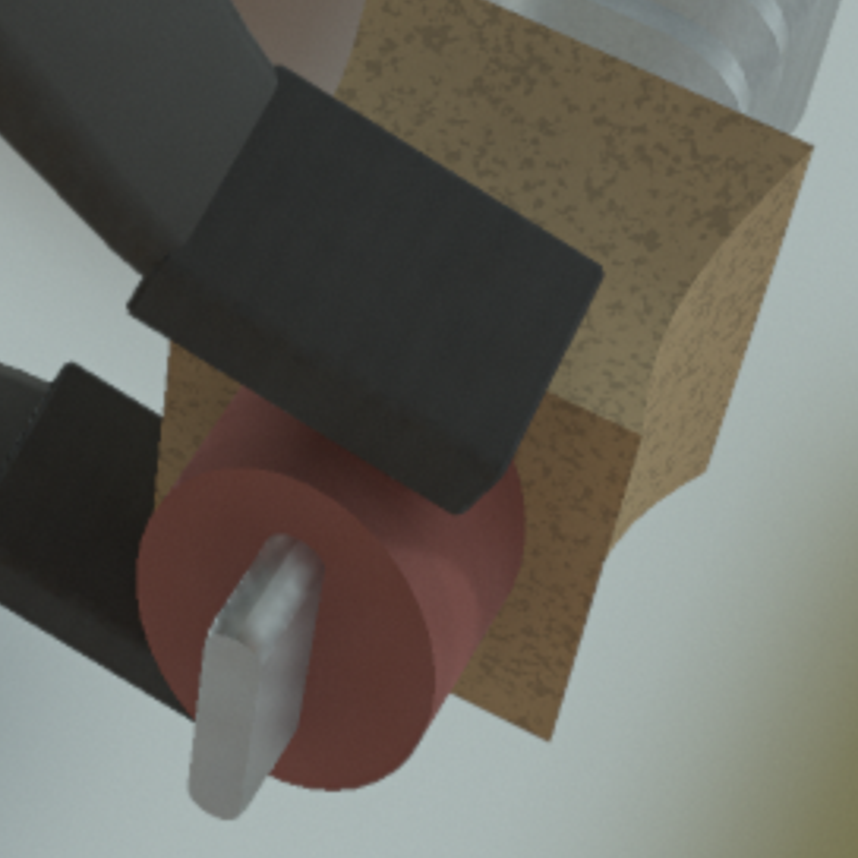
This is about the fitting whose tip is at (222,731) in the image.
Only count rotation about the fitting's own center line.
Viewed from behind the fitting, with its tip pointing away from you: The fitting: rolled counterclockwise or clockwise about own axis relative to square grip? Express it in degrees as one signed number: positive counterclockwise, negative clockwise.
-18.4

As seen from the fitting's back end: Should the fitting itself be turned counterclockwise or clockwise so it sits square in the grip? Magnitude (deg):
Counterclockwise, 18.4°

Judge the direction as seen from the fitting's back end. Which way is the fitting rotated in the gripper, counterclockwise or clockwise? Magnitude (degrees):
Clockwise, 18.4°
